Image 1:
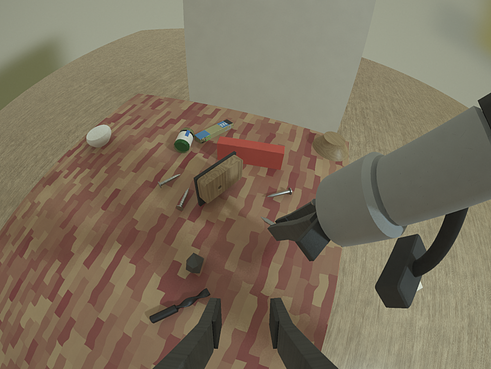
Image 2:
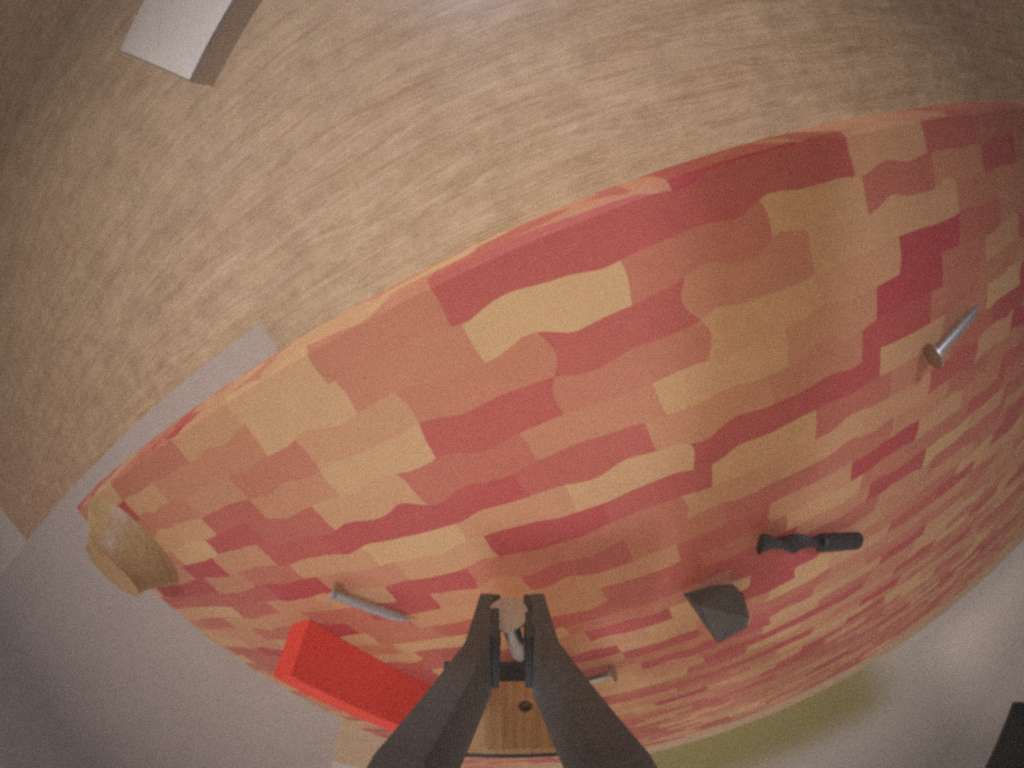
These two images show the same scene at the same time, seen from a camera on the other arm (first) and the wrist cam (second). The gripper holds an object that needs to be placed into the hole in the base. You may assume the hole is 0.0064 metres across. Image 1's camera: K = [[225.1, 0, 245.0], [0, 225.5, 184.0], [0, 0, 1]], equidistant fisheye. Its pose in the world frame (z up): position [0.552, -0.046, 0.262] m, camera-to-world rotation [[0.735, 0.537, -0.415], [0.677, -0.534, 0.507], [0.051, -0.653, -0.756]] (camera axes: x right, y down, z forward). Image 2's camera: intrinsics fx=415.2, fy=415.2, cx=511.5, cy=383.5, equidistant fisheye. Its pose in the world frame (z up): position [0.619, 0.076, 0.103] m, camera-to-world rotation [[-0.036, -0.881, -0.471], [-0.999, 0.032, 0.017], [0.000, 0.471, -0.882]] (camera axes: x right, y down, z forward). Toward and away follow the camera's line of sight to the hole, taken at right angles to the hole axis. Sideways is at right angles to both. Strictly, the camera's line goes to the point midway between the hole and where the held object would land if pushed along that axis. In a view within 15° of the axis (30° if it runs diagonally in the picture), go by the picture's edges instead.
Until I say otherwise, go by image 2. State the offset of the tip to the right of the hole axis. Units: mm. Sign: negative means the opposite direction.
-1
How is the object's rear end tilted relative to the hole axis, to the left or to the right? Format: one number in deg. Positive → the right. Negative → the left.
-5
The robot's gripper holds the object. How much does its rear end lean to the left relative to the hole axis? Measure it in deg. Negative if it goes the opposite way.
+5
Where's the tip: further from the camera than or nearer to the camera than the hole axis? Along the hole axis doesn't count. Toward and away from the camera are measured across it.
Nearer
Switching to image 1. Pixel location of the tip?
[260, 216]
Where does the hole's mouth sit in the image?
[220, 187]
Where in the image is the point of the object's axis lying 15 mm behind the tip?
[271, 223]
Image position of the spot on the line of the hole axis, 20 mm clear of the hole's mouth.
[230, 196]
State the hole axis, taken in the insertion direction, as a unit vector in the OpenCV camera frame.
[-0.73, -0.54, 0.41]
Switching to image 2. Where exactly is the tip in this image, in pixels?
[521, 661]
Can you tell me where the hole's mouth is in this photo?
[525, 705]
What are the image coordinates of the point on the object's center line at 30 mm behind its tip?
[510, 625]
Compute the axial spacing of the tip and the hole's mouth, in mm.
68 mm
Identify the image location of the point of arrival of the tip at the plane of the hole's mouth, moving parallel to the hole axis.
[523, 713]
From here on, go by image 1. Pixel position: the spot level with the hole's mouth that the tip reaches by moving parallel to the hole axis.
[220, 185]
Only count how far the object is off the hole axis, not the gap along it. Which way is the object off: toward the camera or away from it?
Toward the camera, 3 mm.
